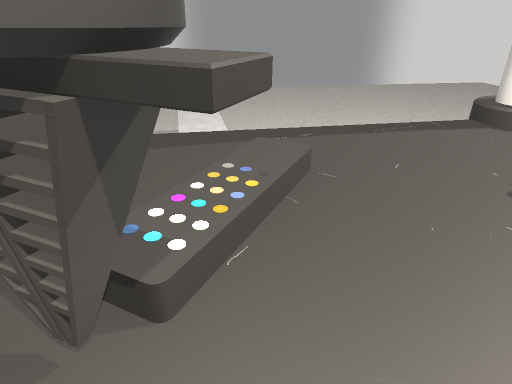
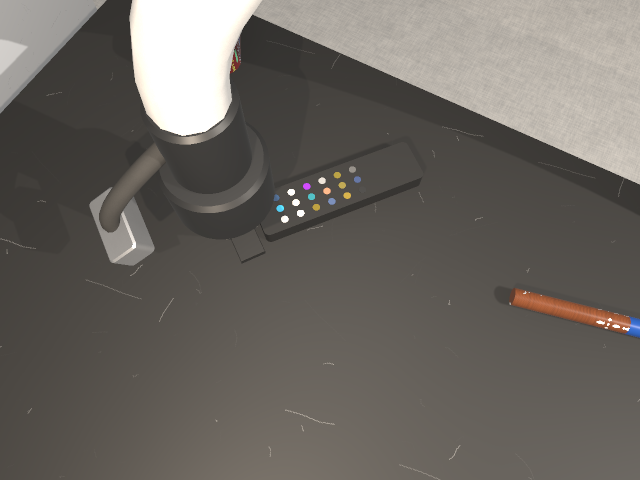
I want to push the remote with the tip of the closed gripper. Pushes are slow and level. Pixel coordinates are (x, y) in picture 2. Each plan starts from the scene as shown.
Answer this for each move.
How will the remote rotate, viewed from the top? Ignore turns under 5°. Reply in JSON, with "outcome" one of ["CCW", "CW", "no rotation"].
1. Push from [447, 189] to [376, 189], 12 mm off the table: {"outcome": "CCW"}
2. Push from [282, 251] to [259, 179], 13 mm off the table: {"outcome": "CW"}
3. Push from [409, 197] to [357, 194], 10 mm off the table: {"outcome": "CCW"}
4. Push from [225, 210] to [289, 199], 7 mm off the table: {"outcome": "no rotation"}
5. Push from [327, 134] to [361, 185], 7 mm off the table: {"outcome": "CW"}
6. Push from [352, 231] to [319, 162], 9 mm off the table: {"outcome": "CW"}
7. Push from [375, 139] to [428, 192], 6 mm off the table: {"outcome": "CW"}
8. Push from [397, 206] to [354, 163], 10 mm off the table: {"outcome": "CCW"}
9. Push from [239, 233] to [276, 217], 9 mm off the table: {"outcome": "no rotation"}
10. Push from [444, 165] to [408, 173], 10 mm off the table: {"outcome": "no rotation"}
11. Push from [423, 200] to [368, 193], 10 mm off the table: {"outcome": "CCW"}
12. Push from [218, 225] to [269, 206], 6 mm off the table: {"outcome": "no rotation"}
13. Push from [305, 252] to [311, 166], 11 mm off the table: {"outcome": "CW"}
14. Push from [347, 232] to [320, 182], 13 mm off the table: {"outcome": "CW"}
